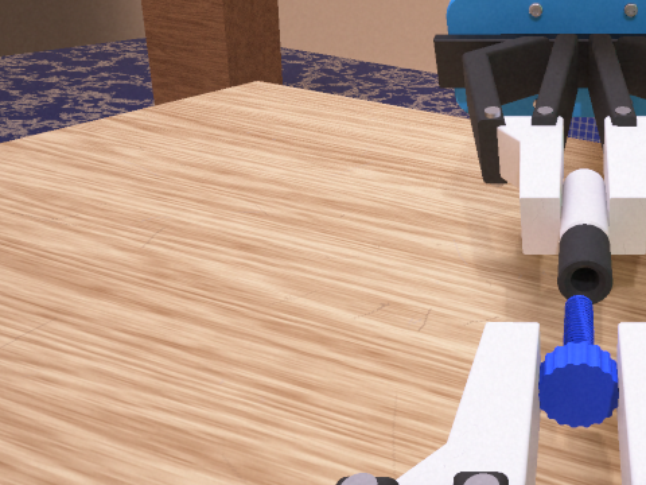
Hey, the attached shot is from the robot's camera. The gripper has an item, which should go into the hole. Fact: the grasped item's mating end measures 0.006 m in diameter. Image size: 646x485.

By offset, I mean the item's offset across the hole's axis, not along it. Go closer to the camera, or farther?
Closer.

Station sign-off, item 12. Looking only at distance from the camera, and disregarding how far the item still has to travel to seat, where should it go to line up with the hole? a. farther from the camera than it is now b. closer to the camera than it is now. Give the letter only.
b

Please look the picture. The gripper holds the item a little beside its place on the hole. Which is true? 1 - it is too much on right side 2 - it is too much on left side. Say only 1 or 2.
2

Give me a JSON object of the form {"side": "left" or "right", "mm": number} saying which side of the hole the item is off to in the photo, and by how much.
{"side": "left", "mm": 1}

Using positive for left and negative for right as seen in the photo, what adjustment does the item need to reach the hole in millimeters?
-1 mm
